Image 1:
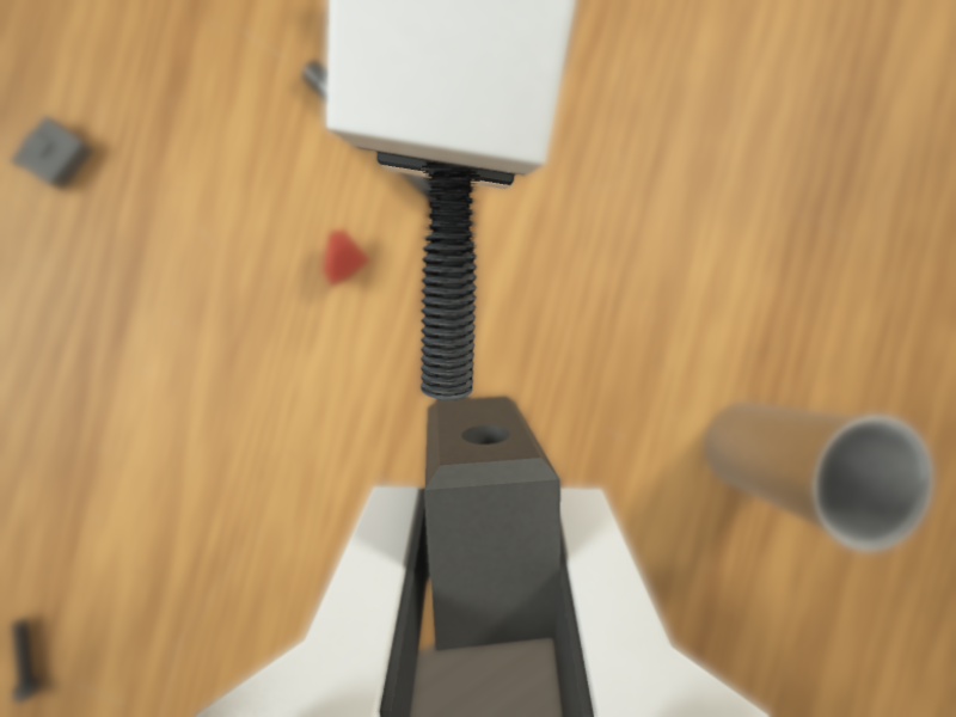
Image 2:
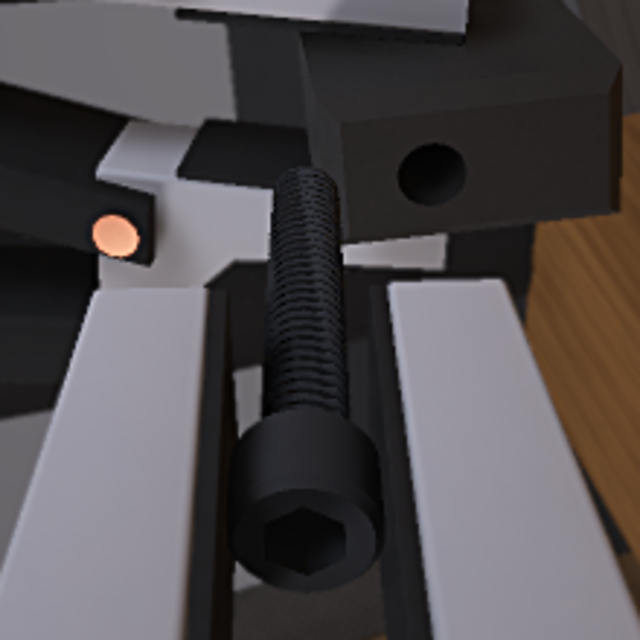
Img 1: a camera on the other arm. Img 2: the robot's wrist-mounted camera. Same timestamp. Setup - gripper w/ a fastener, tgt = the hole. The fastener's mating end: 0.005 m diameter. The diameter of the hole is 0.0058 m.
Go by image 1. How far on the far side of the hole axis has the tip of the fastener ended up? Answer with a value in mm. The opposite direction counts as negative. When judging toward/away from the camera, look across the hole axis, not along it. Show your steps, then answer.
Image 1: tip at (446, 390), hole at (485, 434)
Image 2: tip at (305, 194), hole at (432, 175)
Let g be the gap along the axis, d the offset away from image 1's camera, and s the offset to the right in image 1
s ≈ -3.8 mm
In image 1 it looks 4.0 mm out along the axis: 0.92 g + 0.39 d + 0.01 s = 4.0
In image 2 it looks -9.0 mm across the axis (right is positive): 0.93 d - 0.36 s = -9.0
Solving: g = 9.1 mm, d = -11.1 mm
Answer: -11.1
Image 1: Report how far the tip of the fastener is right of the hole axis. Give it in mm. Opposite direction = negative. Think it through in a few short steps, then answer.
Tip at (446, 390), hole at (485, 434)
Gap along the axis ≈ 9.1 mm
Pushed straight in, it lands at (451, 482)
Its miss has a component of 35.6 px left
Scale that way ≈ 9.37 px/mm
Offset = 35.6 / 9.37 = 3.8 mm
Answer: -3.8
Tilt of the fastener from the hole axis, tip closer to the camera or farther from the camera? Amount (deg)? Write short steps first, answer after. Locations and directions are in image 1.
Tip at (446, 390)
10 mm back along its center line: (449, 279)
If it were straight, that would be at (441, 278)
The difference has a component of 0.7 px closer to the camera
At about 0.83 px/mm, that's 0.7 / 0.83 = 0.8 mm
Its rear end leans asin(0.8 / 10) = 5° that way, so its tip points farther from the camera
Answer: farther, 5°
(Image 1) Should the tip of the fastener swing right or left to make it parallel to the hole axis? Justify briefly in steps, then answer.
Tip at (446, 390)
10 mm back along its center line: (449, 279)
If it were straight, that would be at (441, 278)
The difference has a component of 8.3 px right
At about 11.89 px/mm, that's 8.3 / 11.89 = 0.7 mm
Its rear end leans asin(0.7 / 10) = 4° that way, so its tip points left
Answer: right
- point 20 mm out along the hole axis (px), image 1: (480, 262)
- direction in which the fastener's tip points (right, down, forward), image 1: [-0.04, 0.95, 0.31]
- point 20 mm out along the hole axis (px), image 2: (492, 319)
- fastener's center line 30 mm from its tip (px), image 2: (304, 538)
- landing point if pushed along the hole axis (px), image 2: (295, 139)
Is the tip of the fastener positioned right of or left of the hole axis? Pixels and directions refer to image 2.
left
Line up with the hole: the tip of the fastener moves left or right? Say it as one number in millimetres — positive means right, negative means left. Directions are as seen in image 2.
9.7
